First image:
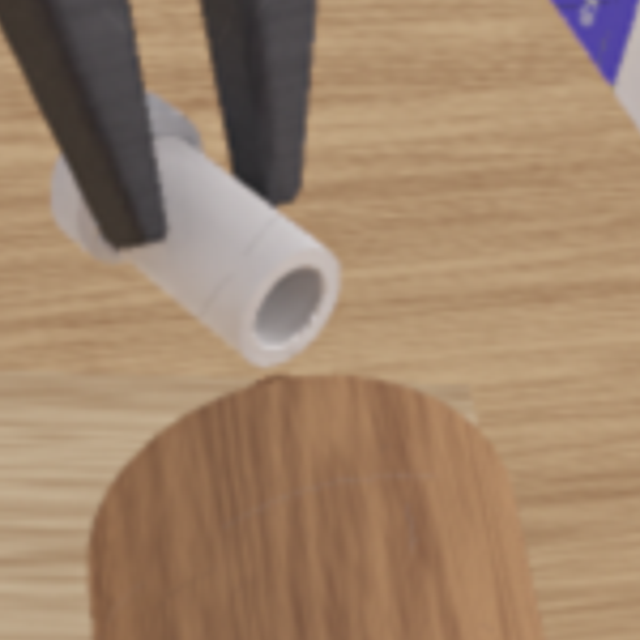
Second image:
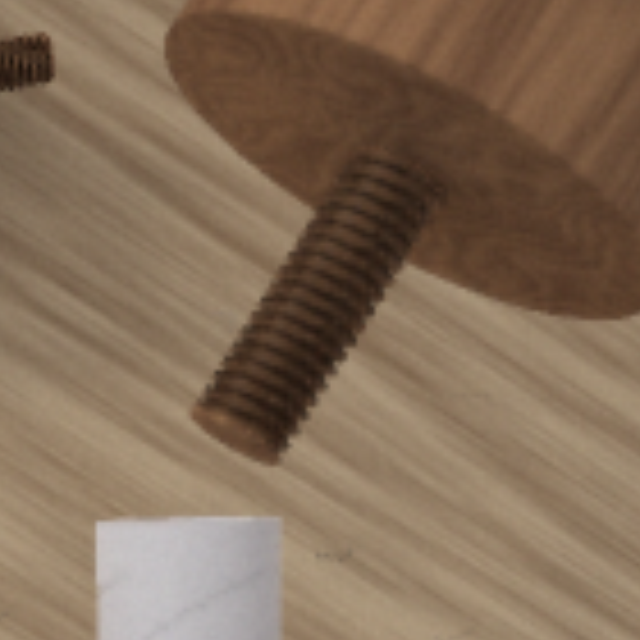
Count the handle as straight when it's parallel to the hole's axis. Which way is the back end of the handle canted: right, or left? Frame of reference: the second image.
It's canted right.
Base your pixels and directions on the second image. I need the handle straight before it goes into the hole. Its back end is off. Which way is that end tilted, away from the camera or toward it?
Away from the camera.
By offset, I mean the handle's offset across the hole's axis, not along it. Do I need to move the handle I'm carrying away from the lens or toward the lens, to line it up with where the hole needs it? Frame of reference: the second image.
I need to move it toward the lens.
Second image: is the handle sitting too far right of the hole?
yes
